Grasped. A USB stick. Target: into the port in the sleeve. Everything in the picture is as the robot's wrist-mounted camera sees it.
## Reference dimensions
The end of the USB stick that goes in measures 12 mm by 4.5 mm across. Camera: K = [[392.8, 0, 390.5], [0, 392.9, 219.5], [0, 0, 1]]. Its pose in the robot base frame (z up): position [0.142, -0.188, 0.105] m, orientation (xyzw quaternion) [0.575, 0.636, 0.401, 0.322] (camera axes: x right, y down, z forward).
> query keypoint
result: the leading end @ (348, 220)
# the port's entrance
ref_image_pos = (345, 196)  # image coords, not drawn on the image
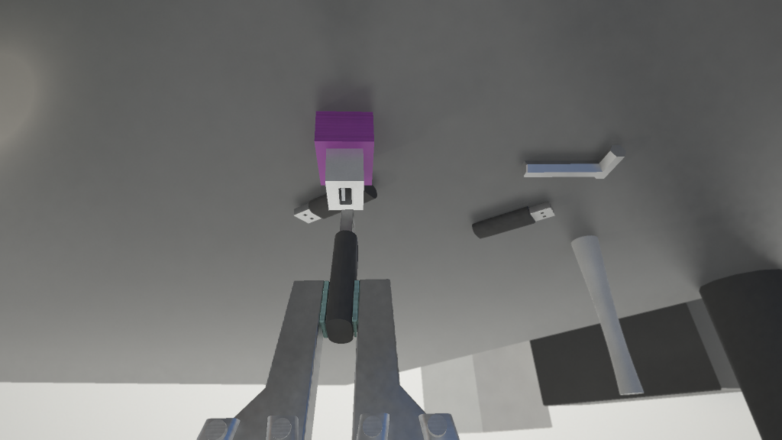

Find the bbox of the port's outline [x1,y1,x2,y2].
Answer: [338, 187, 351, 204]
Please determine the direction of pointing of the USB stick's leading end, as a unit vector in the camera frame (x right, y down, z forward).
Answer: [-0.02, -0.70, 0.72]
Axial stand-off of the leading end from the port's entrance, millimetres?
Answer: 11.1 mm
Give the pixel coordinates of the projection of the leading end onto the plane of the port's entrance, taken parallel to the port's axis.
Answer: (348, 195)
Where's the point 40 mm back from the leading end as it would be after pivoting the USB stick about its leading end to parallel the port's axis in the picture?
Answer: (348, 325)
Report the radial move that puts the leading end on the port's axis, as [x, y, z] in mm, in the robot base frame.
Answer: [0.6, -1.3, 0.0]
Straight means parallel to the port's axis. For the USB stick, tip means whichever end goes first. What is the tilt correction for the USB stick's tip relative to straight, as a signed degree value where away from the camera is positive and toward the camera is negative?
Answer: -17°
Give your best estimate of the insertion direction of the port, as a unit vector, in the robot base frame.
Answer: [0.00, 0.00, -1.00]
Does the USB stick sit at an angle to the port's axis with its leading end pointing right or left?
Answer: right
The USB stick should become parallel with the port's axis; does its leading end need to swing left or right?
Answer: left
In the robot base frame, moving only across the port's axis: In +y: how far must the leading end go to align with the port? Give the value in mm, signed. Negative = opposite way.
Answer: -1.3
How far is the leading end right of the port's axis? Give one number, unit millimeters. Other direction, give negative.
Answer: 1.4
